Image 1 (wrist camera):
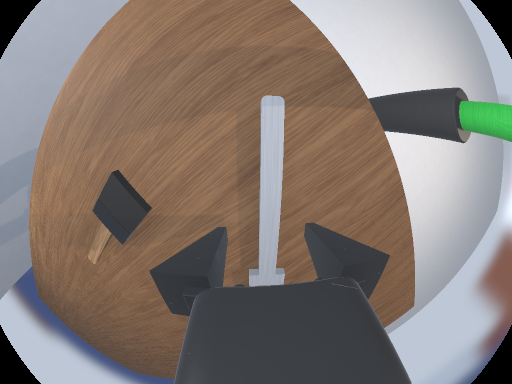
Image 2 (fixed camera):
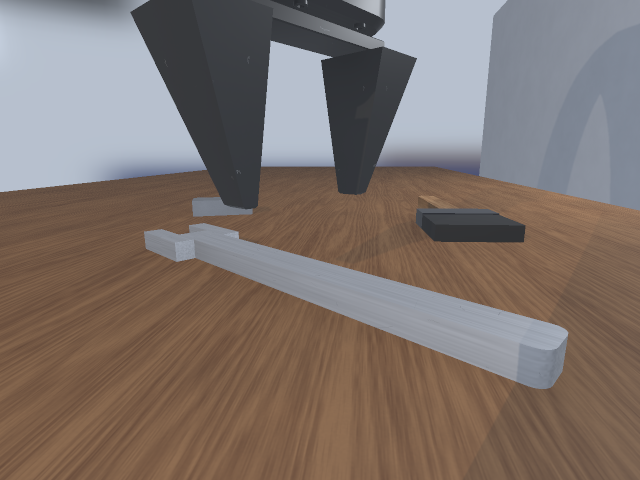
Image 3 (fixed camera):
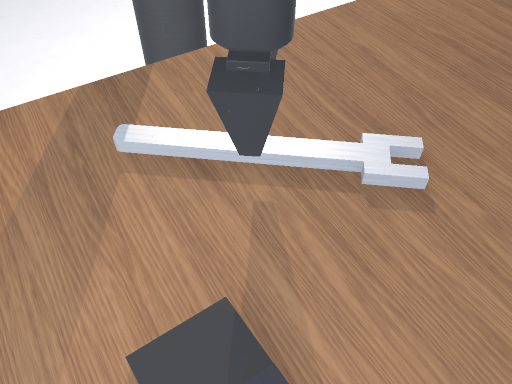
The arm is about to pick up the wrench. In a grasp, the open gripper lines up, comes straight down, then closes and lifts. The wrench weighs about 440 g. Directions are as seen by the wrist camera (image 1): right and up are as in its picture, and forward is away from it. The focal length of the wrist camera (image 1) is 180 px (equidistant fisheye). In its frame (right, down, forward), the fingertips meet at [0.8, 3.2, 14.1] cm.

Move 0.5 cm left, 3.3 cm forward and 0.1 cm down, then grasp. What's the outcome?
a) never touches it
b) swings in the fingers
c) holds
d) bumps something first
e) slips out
c

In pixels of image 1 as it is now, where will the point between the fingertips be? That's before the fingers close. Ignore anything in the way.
[259, 225]

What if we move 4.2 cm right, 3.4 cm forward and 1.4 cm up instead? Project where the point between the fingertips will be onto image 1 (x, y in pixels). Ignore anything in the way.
[306, 209]
